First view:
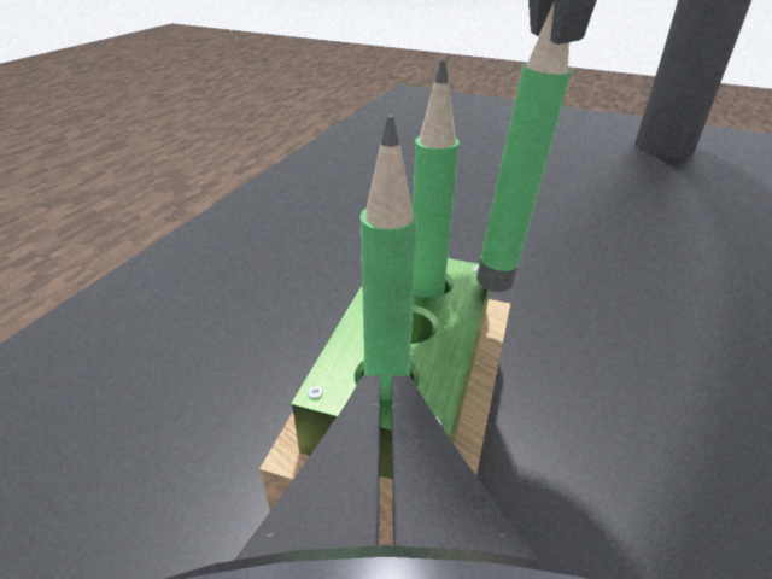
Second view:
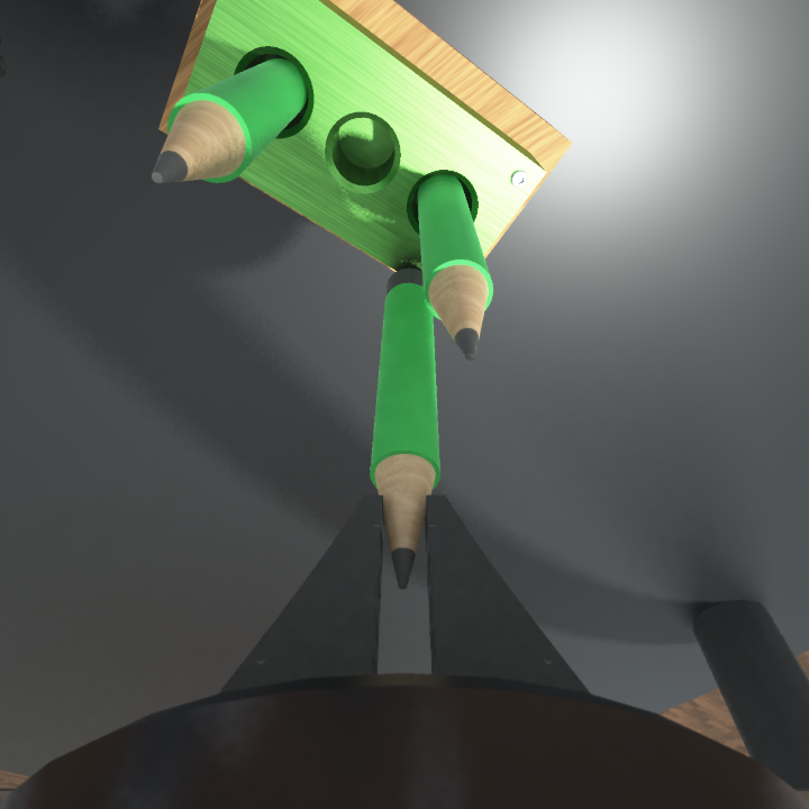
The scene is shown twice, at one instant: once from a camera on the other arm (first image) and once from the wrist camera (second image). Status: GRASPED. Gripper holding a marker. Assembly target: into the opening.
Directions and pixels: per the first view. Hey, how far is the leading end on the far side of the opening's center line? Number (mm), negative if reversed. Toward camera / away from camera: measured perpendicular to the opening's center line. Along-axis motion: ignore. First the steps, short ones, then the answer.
The first view: leading end at [494, 282], opening at [409, 323]
The second view: leading end at [409, 287], opening at [362, 154]
Let g be the gap along the axis, d the offset away from the first view's camera, and s the offset to the right in the first view
s ≈ 29.7 mm
In the first view it looks 17.8 mm out along the axis: 0.76 g + 0.65 d - 0.07 s = 17.8
In the second view it looks 24.6 mm across the axis (right is positive): 0.99 d - 0.11 s = 24.6
Solving: g = 2.1 mm, d = 28.1 mm
So: 28.1
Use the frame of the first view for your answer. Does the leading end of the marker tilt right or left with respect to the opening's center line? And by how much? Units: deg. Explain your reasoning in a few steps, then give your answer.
Leading end at [494, 282]
50 mm back along its center line: [523, 162]
If it were straight, that would be at [514, 161]
The difference has a component of 9.5 px right
At about 3.06 px/mm, that's 9.5 / 3.06 = 3.1 mm
Its back end leans asin(3.1 / 50) = 4° that way, so its leading end points left
So: Left, 4 deg
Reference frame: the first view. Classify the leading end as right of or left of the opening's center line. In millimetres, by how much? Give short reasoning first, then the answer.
Leading end at [494, 282], opening at [409, 323]
Gap along the axis ≈ 2.2 mm
Pushed straight in, it lands at [493, 286]
Its miss has a component of 79.4 px right
Scale that way ≈ 2.67 px/mm
Offset = 79.4 / 2.67 = 29.7 mm
So: Right, 29.7 mm
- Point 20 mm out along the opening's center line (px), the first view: [411, 278]
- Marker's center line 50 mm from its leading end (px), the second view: [407, 385]
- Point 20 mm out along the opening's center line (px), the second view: [358, 172]
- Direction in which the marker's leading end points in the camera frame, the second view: [0.02, -0.65, 0.76]
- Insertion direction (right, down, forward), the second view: [0.00, -0.60, 0.80]
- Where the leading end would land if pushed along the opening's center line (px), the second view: [409, 284]
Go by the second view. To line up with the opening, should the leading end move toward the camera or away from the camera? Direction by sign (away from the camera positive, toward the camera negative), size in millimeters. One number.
-37.4
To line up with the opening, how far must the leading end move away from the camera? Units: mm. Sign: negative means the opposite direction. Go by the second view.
-37.4
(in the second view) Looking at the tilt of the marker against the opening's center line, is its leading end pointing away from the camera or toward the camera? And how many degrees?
Toward, 4 deg
